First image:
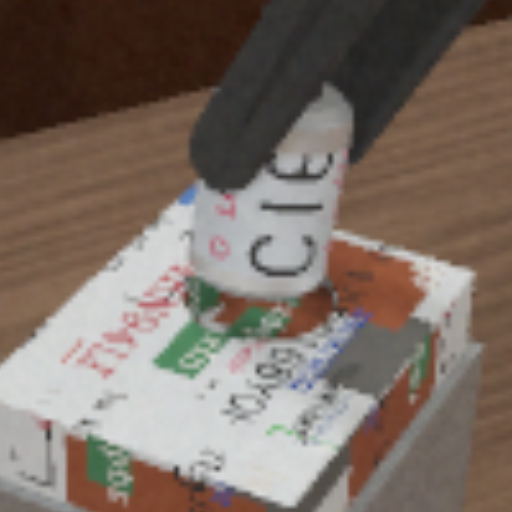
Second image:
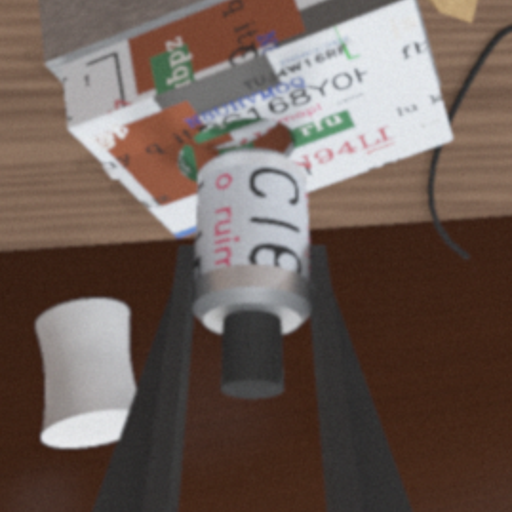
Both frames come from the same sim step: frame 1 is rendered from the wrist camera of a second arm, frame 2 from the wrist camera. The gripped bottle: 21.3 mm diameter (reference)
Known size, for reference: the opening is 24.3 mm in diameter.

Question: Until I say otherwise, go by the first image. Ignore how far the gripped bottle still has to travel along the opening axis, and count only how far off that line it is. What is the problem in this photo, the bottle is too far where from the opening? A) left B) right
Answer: A
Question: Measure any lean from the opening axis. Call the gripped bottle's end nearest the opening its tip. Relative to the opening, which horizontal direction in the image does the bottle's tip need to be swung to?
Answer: Right
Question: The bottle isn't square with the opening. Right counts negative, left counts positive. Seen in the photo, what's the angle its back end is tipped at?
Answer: -8°
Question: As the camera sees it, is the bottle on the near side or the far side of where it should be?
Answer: the near side
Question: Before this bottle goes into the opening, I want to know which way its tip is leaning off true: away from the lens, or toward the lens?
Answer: Toward the lens
